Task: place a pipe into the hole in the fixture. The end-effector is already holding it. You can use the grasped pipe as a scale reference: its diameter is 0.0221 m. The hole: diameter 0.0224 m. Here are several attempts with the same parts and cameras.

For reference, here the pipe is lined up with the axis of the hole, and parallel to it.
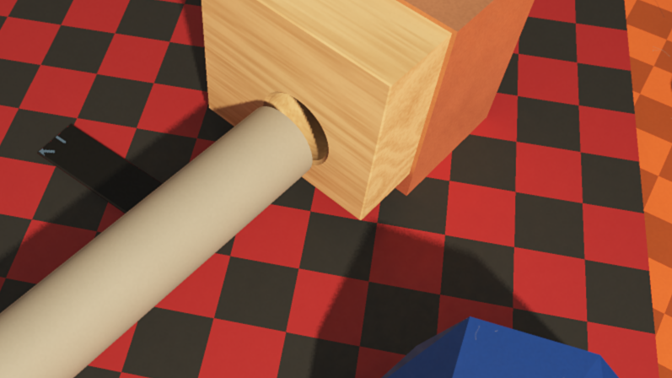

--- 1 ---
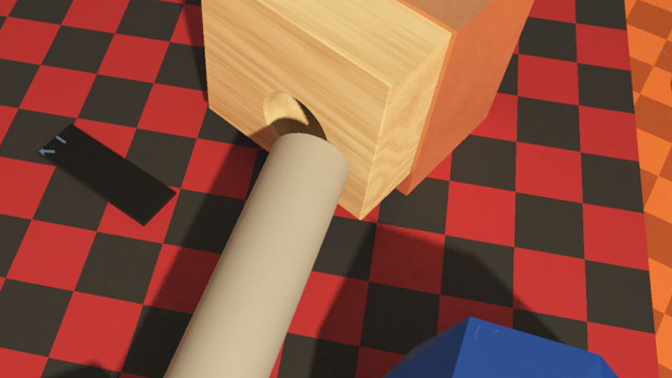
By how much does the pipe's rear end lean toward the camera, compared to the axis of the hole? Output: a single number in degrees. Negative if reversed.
9
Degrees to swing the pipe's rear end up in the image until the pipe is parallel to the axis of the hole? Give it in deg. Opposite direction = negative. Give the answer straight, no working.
20
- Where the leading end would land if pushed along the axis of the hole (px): (322, 150)
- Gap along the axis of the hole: 4.9 mm

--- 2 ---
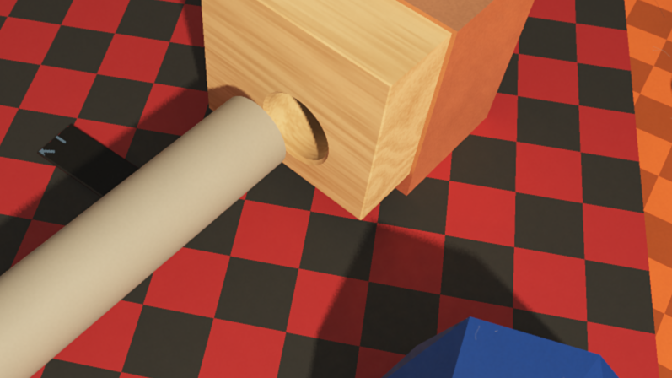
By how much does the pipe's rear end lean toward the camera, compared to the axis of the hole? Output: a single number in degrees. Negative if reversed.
0
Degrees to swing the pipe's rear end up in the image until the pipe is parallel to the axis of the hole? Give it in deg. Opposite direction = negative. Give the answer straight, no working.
0
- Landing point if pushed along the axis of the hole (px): (280, 110)
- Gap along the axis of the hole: 10.1 mm

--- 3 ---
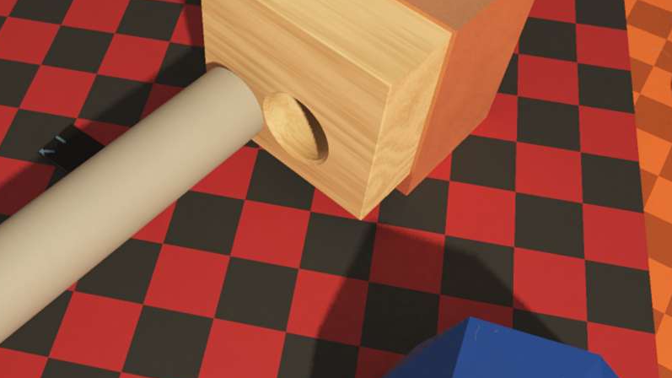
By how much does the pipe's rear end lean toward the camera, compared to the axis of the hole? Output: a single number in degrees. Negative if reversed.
0
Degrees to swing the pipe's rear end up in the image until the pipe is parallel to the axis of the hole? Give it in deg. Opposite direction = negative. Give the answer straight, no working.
0
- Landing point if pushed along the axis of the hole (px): (249, 90)
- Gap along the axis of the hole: 5.9 mm

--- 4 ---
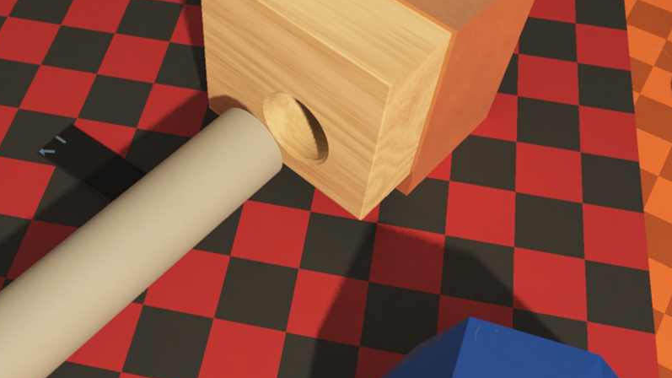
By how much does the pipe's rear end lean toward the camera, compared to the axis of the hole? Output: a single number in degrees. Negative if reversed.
0
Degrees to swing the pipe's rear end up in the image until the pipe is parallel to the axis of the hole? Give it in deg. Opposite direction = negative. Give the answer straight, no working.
1
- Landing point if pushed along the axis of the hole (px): (279, 119)
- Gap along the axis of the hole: 11.0 mm

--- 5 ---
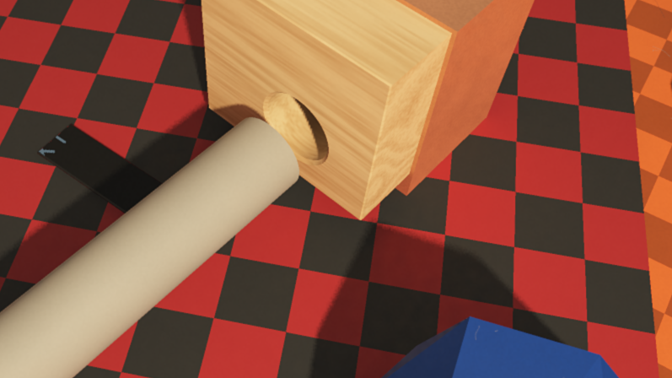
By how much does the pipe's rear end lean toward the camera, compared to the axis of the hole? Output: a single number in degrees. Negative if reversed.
0
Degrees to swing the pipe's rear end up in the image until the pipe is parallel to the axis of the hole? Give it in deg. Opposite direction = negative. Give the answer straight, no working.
0
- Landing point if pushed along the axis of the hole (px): (295, 129)
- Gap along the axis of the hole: 10.8 mm

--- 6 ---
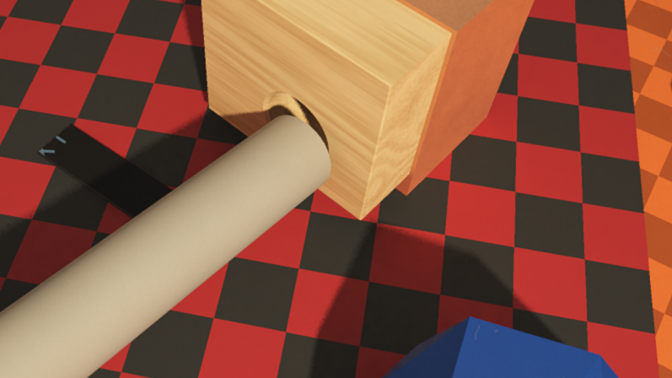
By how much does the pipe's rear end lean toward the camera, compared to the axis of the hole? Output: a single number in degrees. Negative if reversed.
8
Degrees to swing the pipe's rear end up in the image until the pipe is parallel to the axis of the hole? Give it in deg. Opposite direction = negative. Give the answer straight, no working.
-3
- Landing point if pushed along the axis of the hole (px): (312, 140)
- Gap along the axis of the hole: 5.5 mm

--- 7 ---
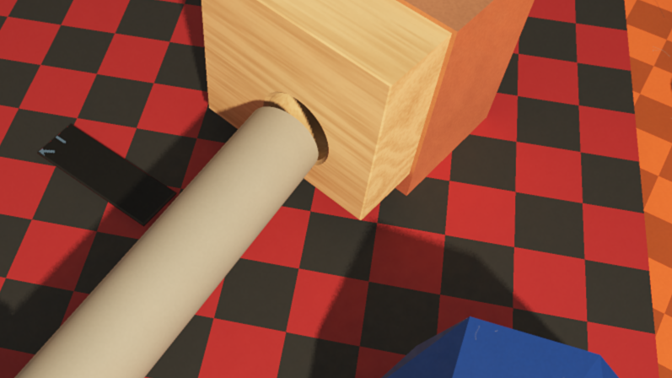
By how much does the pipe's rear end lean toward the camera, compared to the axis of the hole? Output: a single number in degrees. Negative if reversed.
5
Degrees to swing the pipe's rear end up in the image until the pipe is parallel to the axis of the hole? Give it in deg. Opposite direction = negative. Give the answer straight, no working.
8
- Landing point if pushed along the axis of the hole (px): (295, 129)
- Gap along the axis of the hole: 4.7 mm
